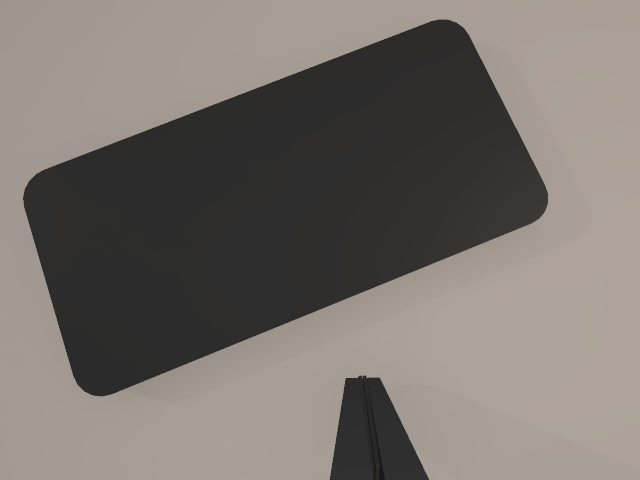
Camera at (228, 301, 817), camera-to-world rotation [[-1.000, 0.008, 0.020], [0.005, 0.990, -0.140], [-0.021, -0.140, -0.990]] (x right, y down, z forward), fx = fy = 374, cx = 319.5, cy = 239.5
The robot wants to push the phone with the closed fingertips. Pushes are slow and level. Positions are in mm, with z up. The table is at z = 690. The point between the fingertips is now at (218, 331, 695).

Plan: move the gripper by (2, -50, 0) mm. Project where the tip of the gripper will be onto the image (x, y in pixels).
(353, 233)

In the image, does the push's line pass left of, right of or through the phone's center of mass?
Right of it

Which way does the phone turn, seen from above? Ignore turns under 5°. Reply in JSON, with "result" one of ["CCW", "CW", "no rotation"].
{"result": "CCW"}
